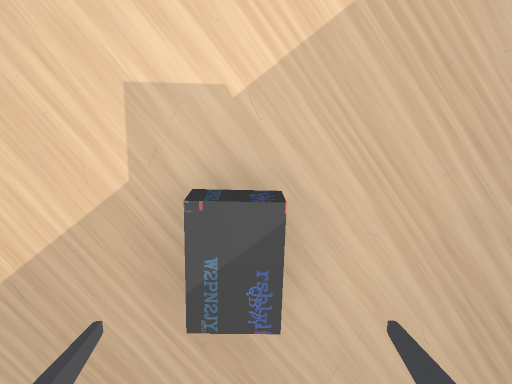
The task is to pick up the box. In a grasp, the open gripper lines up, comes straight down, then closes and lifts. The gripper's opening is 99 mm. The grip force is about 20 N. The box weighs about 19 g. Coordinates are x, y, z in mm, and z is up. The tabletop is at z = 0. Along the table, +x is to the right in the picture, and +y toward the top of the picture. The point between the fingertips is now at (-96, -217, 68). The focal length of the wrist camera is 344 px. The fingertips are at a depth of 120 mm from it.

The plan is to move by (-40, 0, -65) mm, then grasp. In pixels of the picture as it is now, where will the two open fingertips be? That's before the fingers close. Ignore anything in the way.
(75, 253) and (264, 253)

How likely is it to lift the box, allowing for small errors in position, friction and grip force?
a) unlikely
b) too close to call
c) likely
a
